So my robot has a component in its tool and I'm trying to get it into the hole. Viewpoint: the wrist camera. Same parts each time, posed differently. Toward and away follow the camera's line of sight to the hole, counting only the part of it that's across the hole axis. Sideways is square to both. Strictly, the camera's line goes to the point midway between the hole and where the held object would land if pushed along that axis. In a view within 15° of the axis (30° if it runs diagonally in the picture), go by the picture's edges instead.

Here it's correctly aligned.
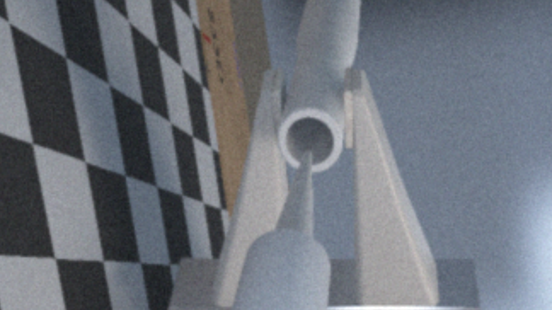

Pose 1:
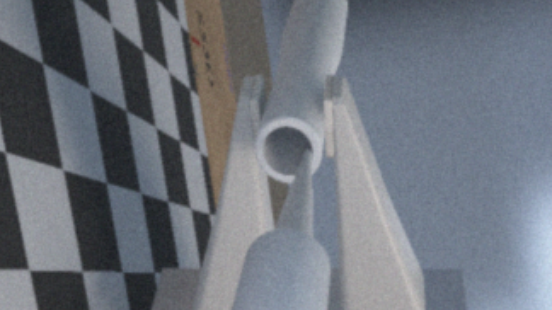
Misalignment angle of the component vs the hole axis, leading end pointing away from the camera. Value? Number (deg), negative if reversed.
0

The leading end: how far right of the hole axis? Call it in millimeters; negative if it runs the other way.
4.3

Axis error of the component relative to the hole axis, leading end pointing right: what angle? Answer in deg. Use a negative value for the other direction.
0
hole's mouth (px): (287, 151)
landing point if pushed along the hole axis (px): (307, 153)

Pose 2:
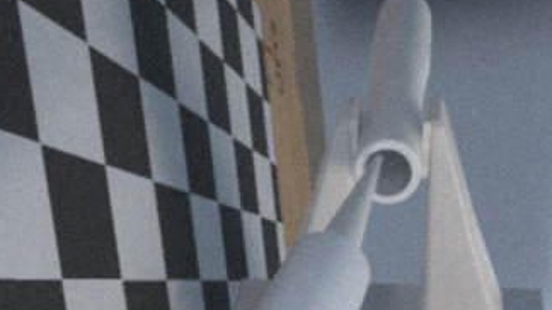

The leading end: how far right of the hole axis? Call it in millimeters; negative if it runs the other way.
-2.3

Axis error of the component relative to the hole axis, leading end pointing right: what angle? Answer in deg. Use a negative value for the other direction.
7
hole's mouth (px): (387, 173)
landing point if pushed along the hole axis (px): (378, 158)

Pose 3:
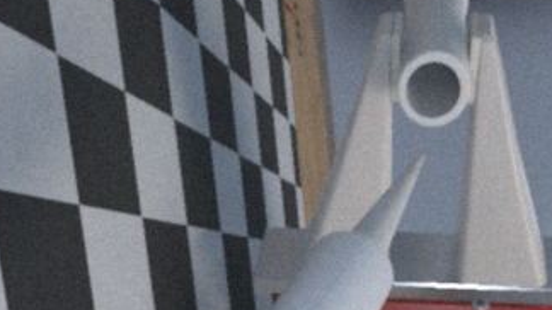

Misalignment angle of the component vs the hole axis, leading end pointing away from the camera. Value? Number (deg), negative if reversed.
0

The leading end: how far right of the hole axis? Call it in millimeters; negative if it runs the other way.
-1.9

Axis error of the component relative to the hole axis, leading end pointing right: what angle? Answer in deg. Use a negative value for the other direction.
13
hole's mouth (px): (433, 90)
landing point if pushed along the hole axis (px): (420, 154)

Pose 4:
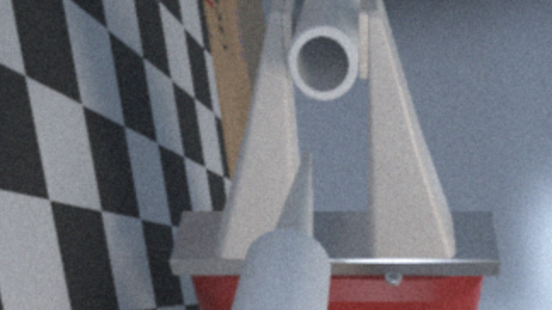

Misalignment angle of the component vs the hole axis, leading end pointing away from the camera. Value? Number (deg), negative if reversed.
0

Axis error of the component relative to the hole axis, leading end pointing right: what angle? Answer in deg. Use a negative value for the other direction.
0
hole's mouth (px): (322, 64)
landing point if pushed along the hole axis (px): (309, 142)

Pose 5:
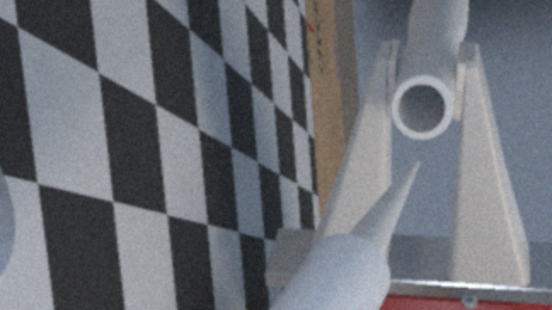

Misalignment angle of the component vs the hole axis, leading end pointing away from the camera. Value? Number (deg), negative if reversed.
-1

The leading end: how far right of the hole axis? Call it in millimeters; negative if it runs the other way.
0.9

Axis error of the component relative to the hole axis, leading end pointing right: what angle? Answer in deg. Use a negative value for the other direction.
10
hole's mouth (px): (421, 108)
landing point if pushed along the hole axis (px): (421, 128)

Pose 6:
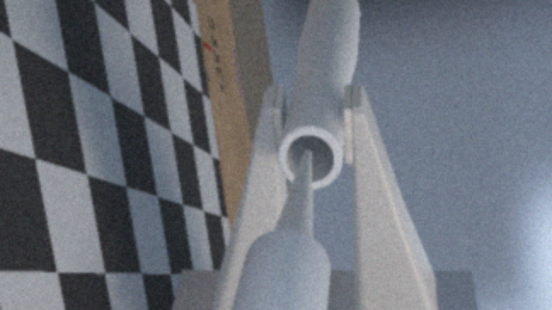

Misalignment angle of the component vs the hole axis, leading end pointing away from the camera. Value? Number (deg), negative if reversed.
0

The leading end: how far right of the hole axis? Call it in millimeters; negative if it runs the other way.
-0.7

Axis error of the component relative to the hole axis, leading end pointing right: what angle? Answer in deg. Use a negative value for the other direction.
0
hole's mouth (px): (310, 159)
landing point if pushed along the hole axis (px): (309, 143)

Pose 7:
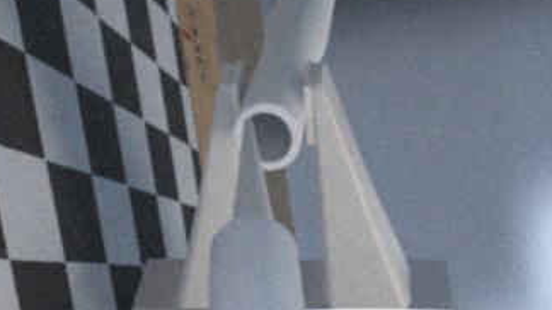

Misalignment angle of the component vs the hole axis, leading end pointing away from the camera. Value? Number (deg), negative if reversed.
-2

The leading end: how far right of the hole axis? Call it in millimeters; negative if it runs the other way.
-4.8

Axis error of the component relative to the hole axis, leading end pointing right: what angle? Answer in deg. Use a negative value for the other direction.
-10
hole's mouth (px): (266, 138)
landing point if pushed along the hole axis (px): (249, 118)
